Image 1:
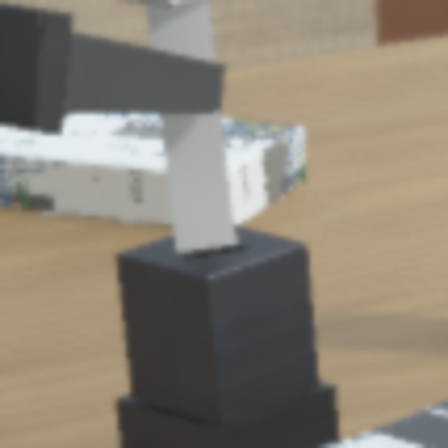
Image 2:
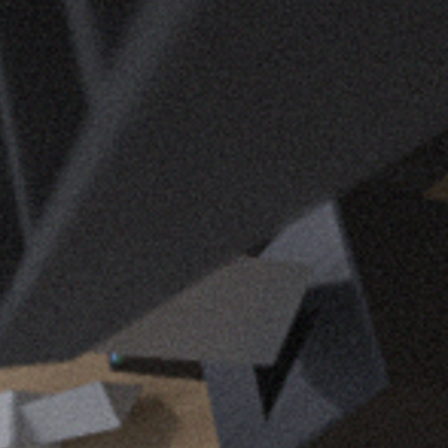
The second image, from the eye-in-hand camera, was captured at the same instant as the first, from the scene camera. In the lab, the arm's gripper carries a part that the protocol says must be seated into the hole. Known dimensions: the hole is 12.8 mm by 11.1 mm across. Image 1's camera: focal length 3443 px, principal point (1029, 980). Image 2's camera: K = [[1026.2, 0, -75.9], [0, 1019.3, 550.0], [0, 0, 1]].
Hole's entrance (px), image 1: (212, 247)
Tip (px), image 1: (202, 244)
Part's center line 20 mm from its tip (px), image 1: (187, 127)
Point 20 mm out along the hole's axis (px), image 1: (200, 133)
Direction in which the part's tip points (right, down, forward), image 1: [0.01, 0.88, 0.47]
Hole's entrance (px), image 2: (274, 349)
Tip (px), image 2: (277, 302)
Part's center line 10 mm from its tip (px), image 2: (188, 294)
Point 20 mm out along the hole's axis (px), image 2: (95, 328)
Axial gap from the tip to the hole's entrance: 2.2 mm
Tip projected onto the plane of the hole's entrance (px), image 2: (296, 305)
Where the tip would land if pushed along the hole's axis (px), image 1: (203, 256)
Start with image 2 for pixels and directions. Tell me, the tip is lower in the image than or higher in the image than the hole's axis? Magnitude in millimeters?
4.5 mm higher
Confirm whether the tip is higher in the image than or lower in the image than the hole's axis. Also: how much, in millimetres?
4.5 mm higher
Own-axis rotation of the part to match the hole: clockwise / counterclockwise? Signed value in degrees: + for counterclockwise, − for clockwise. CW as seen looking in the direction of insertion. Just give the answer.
-1
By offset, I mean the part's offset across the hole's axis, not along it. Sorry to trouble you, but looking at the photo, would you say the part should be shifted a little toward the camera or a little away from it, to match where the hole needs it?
away
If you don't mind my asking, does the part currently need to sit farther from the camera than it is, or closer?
farther
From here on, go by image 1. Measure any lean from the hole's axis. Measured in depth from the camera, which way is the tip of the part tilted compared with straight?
Toward the camera
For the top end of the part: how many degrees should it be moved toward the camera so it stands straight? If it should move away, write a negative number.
+2°
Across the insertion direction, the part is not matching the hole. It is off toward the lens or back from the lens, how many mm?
Toward the lens, 4.7 mm.
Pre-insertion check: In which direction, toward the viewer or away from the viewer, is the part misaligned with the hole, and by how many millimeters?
Toward the viewer, 4.7 mm
